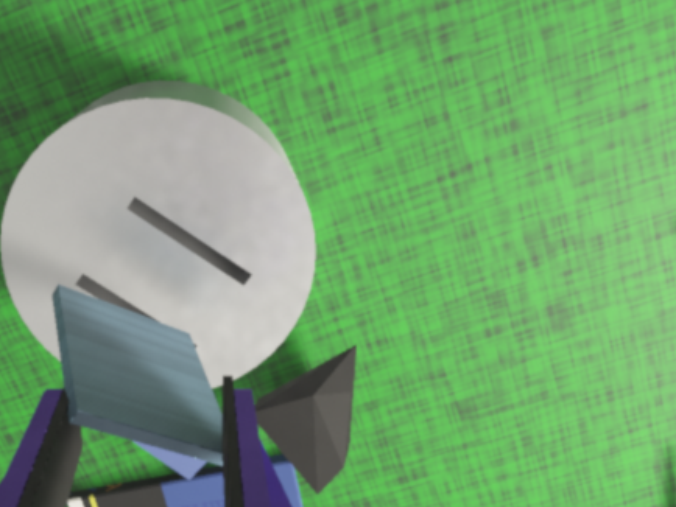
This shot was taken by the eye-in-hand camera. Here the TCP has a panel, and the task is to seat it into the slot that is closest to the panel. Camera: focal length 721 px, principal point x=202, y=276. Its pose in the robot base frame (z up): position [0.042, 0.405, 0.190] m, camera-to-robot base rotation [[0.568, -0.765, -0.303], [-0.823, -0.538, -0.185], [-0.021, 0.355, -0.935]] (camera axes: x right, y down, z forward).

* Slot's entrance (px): x=137, y=315
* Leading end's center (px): x=123, y=314
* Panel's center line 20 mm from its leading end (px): x=140, y=375
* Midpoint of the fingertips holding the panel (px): x=151, y=411
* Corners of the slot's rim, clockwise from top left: x=82, y=273, x=197, y=345, x=189, y=356, x=75, y=284
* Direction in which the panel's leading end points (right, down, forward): [-0.24, -0.52, 0.82]
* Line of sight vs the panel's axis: 35°

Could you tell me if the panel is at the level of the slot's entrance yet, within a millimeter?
No
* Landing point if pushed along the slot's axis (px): x=132, y=285
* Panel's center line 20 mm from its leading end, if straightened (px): x=110, y=359

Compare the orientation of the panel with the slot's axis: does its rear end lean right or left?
Right

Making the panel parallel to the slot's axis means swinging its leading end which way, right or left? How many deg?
18° right

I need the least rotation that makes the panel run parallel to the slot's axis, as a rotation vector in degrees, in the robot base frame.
[-19, 0, 0]

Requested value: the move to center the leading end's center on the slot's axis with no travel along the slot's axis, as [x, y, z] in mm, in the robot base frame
[-5.8, -5.0, 0.0]

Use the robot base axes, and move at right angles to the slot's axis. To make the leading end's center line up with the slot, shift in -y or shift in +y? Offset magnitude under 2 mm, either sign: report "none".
-y

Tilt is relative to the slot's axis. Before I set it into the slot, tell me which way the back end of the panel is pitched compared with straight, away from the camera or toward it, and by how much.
Away from the camera by 7°

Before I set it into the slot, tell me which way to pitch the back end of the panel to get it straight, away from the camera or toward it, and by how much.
Toward the camera by 7°

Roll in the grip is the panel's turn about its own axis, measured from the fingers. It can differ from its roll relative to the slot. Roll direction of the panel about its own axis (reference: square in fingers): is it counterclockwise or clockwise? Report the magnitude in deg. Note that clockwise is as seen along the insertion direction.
33° clockwise

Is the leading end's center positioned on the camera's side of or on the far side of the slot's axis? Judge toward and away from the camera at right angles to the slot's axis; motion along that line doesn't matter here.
Camera's side

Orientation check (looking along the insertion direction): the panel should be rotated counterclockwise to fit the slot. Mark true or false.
False

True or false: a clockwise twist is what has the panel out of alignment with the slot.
False
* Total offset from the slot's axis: 0.008 m
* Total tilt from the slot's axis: 19°
